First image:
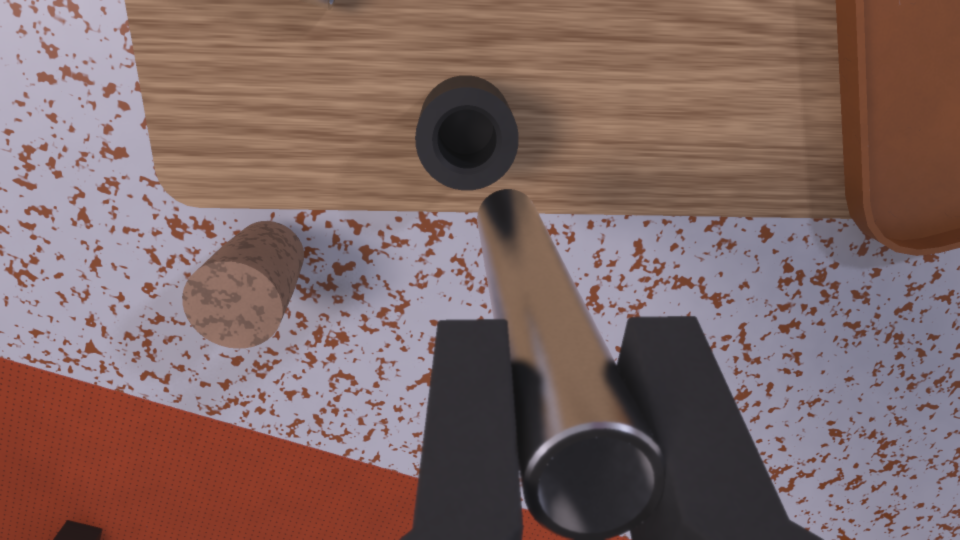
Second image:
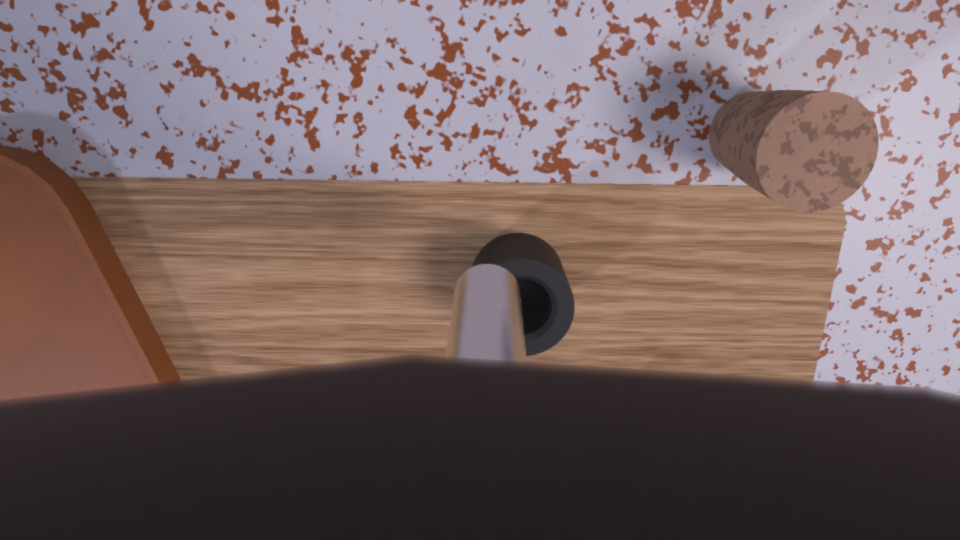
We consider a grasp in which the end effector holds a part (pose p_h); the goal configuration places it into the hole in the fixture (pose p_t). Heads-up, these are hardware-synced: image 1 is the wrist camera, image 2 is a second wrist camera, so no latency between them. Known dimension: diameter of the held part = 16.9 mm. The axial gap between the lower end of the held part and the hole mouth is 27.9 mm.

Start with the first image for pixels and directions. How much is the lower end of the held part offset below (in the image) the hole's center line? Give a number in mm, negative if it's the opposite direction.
16

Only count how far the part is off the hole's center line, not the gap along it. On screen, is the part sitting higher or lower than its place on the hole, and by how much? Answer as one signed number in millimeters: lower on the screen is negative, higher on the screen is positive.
-16 mm

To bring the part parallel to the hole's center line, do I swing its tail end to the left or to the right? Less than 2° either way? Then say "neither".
neither

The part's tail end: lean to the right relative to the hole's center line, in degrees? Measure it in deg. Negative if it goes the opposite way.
0.9

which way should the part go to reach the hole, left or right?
left

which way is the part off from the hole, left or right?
right

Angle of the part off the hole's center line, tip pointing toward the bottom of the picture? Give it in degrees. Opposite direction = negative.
3.5

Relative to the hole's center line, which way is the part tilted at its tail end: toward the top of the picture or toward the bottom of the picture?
Up
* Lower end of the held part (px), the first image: (507, 218)
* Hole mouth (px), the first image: (467, 140)
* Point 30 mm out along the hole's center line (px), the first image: (469, 165)
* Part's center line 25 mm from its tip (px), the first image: (516, 246)
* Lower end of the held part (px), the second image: (487, 294)
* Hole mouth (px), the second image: (521, 309)
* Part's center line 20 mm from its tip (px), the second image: (486, 331)
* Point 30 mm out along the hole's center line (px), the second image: (528, 353)
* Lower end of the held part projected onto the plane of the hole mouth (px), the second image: (486, 260)
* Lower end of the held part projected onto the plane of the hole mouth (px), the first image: (500, 189)

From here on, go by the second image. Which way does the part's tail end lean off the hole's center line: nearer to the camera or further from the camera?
Further

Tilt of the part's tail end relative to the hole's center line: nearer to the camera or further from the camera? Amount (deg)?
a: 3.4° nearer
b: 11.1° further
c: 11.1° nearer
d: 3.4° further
d
